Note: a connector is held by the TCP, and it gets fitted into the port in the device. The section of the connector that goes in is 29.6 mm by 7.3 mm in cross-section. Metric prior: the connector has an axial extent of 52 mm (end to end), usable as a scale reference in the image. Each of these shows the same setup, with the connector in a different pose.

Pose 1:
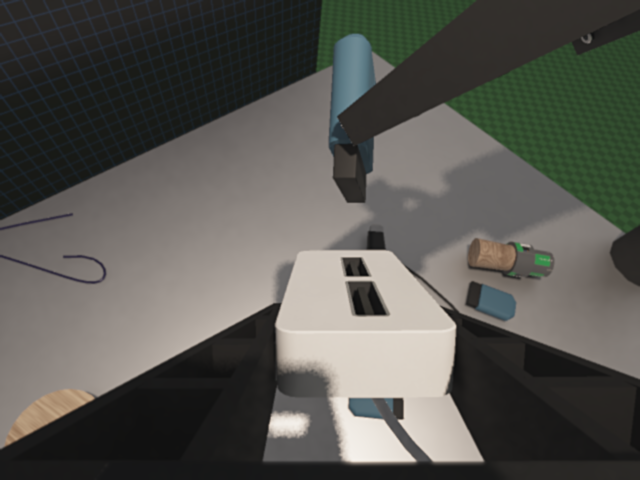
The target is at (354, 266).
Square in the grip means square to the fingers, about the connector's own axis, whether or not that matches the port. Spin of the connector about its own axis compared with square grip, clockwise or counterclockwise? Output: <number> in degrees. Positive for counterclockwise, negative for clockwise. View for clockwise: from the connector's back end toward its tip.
-12
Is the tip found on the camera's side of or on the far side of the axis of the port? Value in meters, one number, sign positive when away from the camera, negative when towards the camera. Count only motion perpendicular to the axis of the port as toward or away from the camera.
-0.0106
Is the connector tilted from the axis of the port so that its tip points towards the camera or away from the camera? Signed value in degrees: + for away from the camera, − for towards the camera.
-19
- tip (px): (350, 192)
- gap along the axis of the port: 0.0285 m

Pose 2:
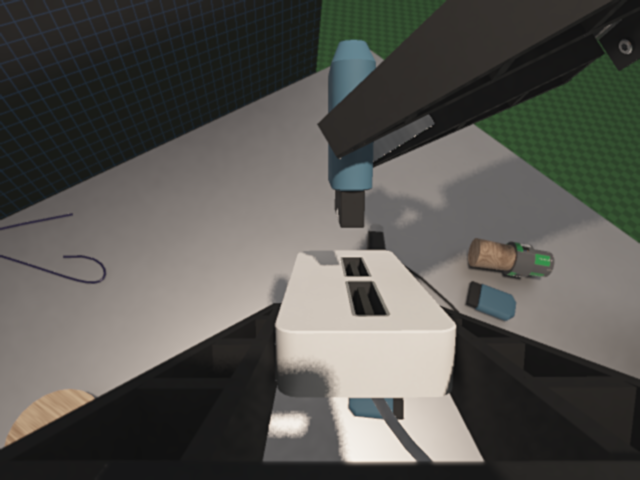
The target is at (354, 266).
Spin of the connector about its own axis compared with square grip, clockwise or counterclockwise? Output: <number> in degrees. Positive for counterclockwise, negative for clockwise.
12
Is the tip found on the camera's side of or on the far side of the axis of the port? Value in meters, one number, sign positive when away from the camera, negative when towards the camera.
-0.0141
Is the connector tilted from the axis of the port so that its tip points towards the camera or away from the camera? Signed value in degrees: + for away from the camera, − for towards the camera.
5
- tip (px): (347, 218)
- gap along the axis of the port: 0.0199 m

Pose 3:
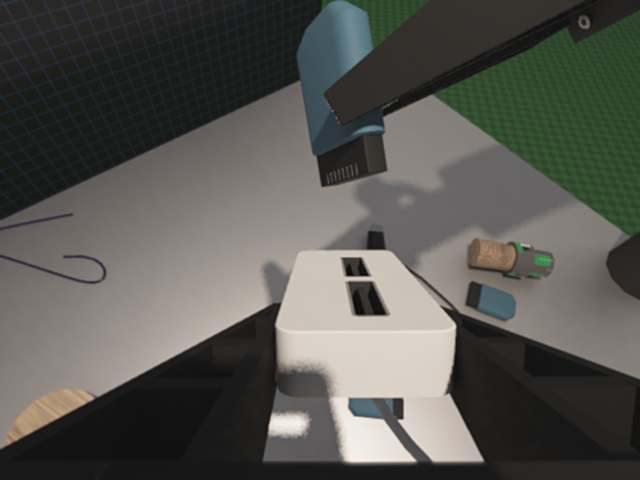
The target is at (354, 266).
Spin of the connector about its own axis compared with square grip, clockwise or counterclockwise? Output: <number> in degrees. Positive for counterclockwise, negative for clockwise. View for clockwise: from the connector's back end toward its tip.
30
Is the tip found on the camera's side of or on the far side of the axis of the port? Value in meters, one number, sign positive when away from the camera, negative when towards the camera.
-0.0140
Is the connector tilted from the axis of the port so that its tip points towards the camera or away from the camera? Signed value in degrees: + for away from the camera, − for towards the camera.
-5
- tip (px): (351, 180)
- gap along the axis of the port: 0.0326 m

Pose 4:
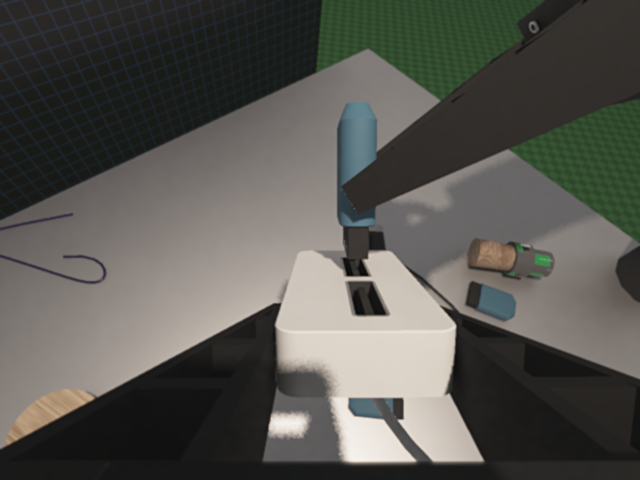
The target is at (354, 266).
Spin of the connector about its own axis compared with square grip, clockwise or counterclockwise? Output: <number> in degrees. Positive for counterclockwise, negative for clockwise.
0
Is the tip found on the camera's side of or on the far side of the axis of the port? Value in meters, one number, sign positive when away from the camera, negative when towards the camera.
0.0000
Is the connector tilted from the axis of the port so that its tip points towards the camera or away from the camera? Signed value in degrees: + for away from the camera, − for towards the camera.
0
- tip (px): (354, 250)
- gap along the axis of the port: 0.0059 m

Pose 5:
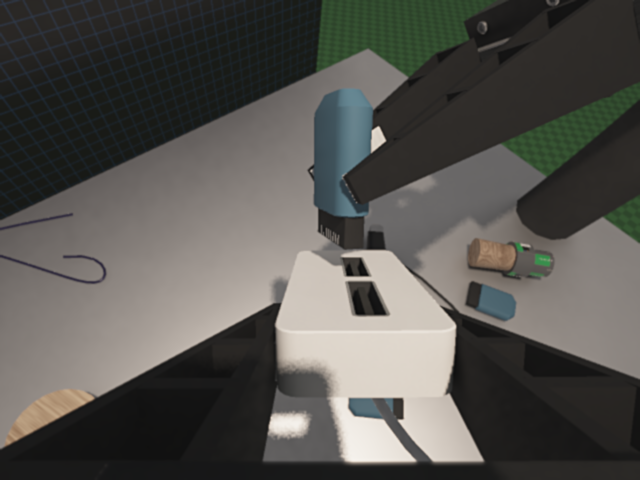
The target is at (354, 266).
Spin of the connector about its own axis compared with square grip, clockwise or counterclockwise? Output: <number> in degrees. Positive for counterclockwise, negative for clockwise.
0
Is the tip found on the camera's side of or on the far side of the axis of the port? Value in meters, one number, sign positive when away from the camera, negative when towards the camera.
-0.0004
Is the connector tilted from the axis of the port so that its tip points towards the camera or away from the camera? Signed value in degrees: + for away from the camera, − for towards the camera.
4
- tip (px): (338, 239)
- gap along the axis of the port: 0.0102 m

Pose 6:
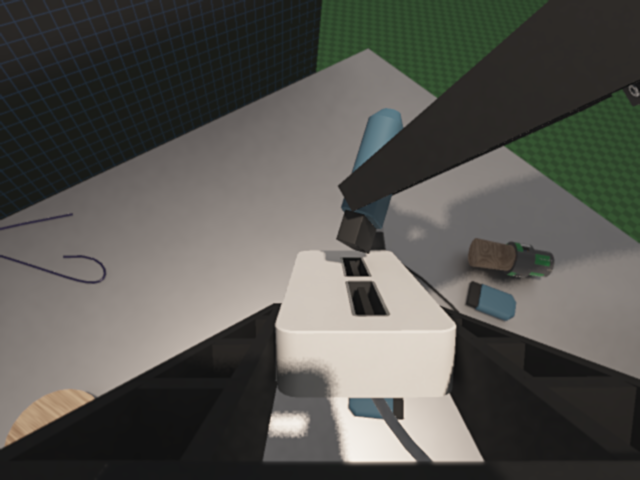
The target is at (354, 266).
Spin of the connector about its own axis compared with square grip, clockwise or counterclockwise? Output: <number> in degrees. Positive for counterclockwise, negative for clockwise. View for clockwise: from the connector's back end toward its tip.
-2
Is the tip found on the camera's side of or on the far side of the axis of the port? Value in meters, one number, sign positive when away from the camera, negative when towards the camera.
0.0020
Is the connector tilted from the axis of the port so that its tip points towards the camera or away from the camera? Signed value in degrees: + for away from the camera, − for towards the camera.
-15
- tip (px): (353, 247)
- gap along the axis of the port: 0.0068 m

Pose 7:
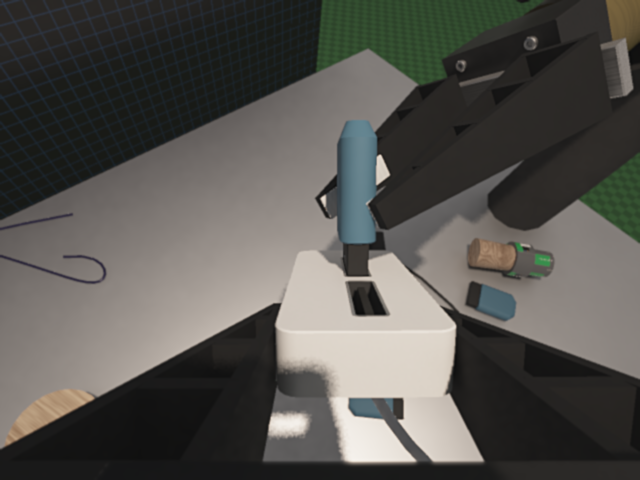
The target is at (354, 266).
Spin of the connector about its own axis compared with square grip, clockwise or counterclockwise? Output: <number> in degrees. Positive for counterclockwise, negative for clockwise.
-29
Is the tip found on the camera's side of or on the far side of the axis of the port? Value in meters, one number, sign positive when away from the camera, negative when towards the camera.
-0.0001
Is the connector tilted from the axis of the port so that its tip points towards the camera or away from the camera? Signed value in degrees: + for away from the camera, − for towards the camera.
0
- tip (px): (354, 265)
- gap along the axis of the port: 0.0002 m

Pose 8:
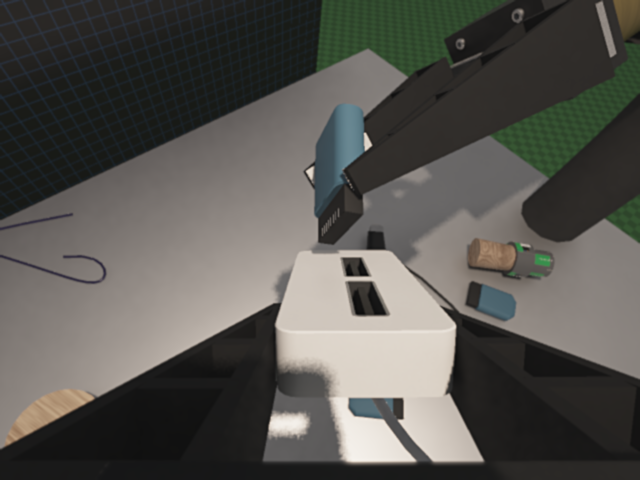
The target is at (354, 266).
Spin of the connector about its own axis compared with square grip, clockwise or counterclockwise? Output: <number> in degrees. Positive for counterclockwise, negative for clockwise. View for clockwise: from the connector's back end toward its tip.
-3
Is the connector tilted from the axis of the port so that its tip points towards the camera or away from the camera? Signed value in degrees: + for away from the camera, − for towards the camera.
-33
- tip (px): (338, 229)
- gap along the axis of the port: 0.0139 m
